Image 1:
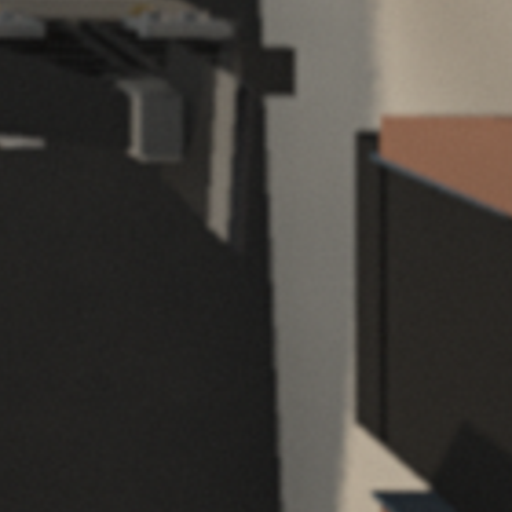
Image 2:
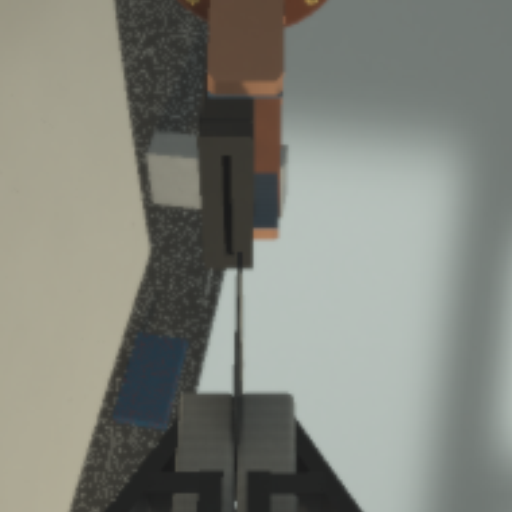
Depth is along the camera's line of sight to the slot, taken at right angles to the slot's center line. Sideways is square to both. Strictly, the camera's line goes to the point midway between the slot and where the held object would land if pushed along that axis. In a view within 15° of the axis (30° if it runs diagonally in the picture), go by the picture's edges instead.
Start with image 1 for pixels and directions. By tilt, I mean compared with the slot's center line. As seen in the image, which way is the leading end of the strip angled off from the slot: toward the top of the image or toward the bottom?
bottom
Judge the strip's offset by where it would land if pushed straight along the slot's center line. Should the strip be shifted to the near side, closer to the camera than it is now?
No
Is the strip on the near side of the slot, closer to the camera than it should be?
Yes
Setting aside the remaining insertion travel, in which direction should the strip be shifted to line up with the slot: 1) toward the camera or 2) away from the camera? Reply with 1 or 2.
2
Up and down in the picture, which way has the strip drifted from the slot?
Up
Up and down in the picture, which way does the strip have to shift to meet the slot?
Down
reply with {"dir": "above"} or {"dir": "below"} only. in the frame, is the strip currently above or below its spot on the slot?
{"dir": "above"}
